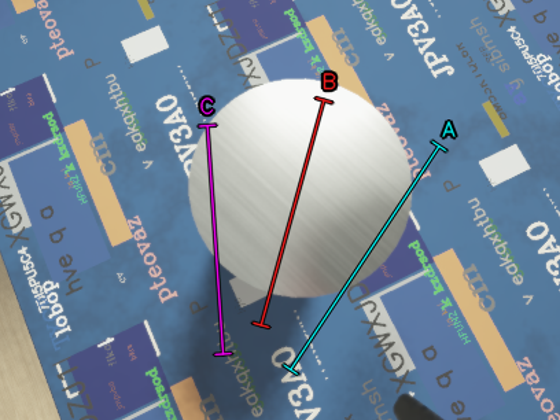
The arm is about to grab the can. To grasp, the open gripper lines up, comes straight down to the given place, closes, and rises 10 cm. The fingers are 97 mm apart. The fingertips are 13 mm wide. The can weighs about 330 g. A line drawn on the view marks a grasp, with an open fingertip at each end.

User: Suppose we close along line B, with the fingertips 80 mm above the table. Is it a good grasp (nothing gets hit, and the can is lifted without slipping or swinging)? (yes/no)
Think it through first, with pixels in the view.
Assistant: Open fingertips: (261, 325) and (323, 100)
Way in: clear.
The fingers overlap it by 42 mm from their tips.
Width at the pads: 65 mm
Once gripped, the pads press on it head-on.
Weight: about 330 g
Center of mass: (283, 213), 3 mm horizontally from the middle of where it's gripped
The pads can hold that.
Answer: yes
